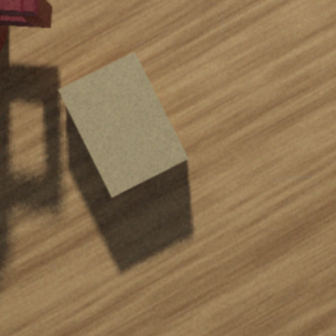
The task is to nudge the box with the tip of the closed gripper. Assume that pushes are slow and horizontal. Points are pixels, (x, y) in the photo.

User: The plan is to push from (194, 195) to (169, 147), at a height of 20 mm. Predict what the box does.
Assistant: It slides, and turns counterclockwise by about 10° (seen from above).

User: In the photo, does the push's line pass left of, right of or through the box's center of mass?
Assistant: Right of it

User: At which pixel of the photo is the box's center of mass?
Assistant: (124, 124)

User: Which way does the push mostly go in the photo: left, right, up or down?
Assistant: up
